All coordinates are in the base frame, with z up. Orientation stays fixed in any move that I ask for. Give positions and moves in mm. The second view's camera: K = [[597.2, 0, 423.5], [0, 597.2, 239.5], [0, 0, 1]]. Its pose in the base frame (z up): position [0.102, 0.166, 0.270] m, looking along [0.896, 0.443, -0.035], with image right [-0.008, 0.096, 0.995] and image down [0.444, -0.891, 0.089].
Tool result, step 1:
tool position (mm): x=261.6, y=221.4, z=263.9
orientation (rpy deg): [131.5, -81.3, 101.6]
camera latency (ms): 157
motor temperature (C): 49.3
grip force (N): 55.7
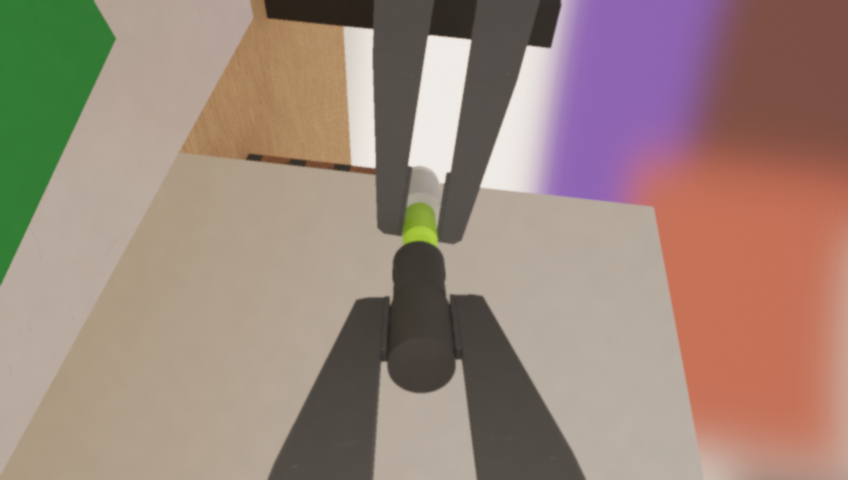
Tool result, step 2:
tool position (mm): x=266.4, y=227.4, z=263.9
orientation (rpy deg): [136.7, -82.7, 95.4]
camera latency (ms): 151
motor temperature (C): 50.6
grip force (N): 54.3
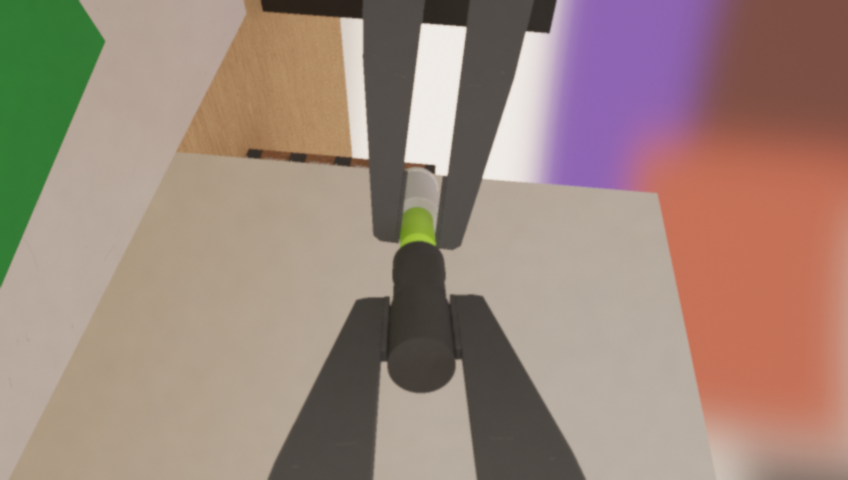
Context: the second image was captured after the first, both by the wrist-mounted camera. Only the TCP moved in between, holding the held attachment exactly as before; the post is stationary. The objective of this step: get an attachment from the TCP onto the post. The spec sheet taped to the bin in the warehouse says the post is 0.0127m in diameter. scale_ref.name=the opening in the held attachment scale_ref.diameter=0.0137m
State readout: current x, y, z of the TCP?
x=266.4, y=227.4, z=263.9
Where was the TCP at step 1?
x=261.6, y=221.4, z=263.9
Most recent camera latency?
151 ms
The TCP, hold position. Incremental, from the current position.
x=0.0, y=0.0, z=0.0
